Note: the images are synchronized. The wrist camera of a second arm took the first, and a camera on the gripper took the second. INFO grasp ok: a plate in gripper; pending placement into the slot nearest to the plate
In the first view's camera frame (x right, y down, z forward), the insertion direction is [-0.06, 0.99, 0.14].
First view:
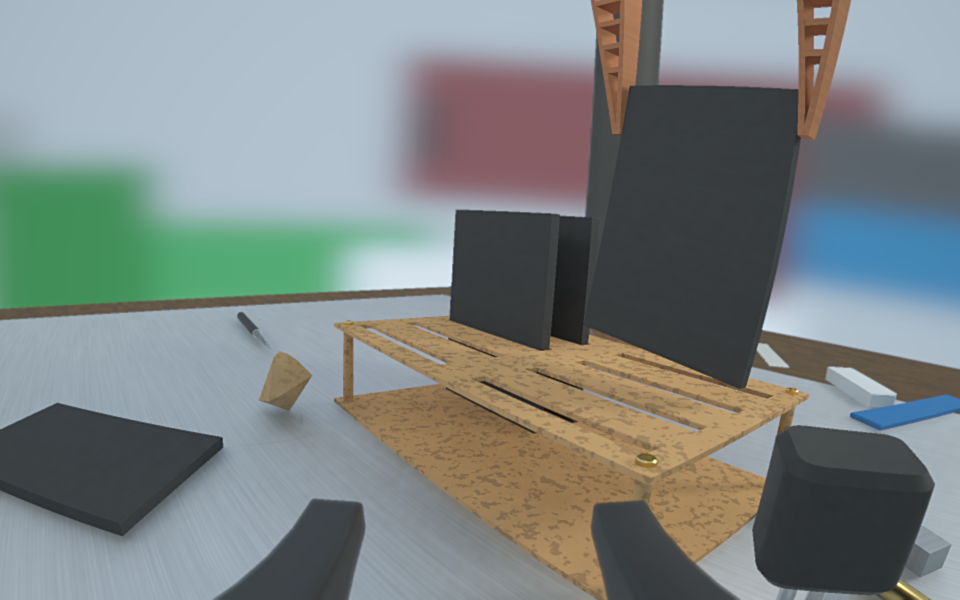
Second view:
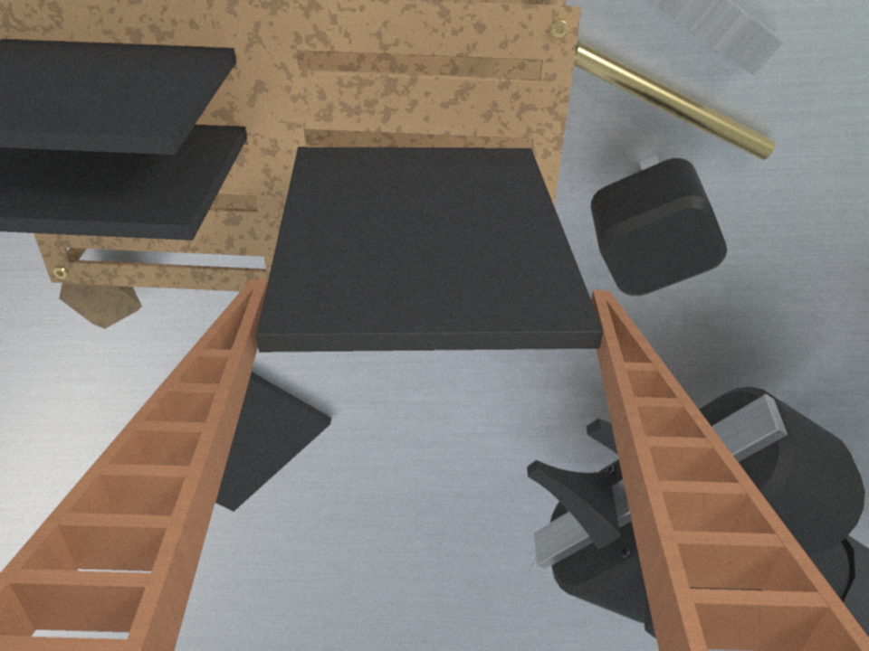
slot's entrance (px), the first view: (651,383)
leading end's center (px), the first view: (657,353)
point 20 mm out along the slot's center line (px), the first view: (658,327)
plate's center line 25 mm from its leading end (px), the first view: (674,284)
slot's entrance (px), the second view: (418,143)
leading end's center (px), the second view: (415,154)
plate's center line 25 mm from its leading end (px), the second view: (418,190)
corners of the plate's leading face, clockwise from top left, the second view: (297,146), (531,147), (529,161), (298,160)
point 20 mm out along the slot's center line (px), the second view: (413,174)
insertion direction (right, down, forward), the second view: [0.05, -0.63, 0.77]
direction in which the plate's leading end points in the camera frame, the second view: [-0.06, -0.58, 0.81]
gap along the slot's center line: 1.06 cm
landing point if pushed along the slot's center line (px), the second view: (417,138)
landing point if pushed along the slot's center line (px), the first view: (653,382)
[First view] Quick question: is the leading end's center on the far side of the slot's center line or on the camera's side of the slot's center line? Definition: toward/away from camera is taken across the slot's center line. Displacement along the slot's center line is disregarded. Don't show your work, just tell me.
far side
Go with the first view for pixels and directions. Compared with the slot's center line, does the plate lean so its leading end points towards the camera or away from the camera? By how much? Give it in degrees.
0 degrees
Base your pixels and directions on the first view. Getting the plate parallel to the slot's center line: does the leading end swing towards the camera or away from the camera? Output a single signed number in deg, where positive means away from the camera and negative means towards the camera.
0
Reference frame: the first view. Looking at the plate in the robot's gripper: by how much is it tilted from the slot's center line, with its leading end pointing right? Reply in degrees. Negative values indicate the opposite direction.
-7
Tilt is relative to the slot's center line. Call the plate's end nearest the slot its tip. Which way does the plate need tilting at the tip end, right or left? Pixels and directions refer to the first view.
Right
